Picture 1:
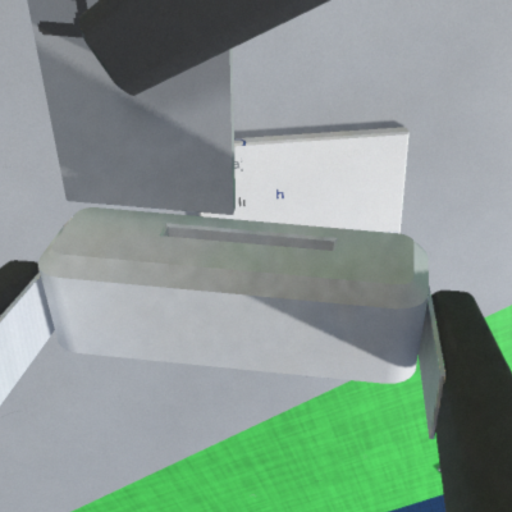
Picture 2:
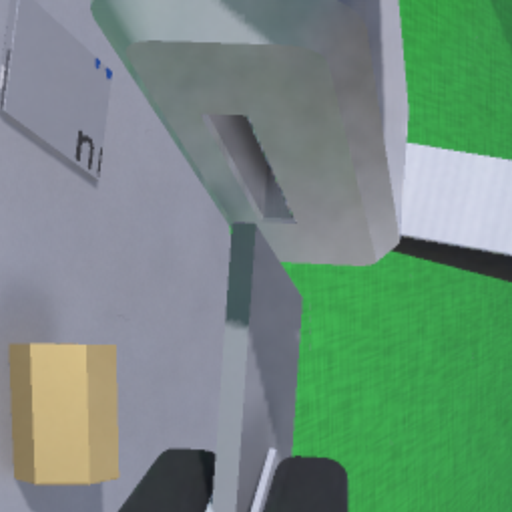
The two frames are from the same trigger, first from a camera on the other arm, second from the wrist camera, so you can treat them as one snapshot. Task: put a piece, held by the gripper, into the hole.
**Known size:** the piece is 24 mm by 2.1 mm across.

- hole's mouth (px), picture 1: [248, 236]
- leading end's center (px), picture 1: [151, 205]
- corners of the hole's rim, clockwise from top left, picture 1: [167, 224], [334, 239], [332, 249], [162, 234]
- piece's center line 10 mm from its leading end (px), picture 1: [144, 139]
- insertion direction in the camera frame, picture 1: [-0.03, 0.76, 0.65]
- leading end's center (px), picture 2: [271, 262]
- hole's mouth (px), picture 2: [255, 176]
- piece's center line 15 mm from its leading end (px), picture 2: [260, 416]
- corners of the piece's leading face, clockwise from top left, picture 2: [232, 221], [256, 221], [302, 295], [283, 295]
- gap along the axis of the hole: 3.4 mm
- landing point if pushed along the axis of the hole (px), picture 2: [274, 227]
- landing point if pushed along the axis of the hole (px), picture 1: [154, 226]
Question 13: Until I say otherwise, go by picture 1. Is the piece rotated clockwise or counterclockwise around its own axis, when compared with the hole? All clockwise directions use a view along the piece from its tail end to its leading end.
counterclockwise
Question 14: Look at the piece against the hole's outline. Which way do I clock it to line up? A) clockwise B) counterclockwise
A
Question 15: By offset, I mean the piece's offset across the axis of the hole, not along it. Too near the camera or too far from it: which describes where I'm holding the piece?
Too far from it.
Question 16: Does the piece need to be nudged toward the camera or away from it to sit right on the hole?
Toward it
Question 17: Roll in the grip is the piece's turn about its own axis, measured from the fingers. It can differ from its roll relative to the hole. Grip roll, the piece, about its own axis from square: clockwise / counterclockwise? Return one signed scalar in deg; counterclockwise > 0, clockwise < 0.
5
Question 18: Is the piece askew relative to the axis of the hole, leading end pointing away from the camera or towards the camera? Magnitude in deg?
away, 1°
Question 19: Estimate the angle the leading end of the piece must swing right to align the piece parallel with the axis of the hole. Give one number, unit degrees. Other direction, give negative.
1
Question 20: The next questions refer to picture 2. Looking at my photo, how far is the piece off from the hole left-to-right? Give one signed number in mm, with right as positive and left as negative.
+2.0 mm
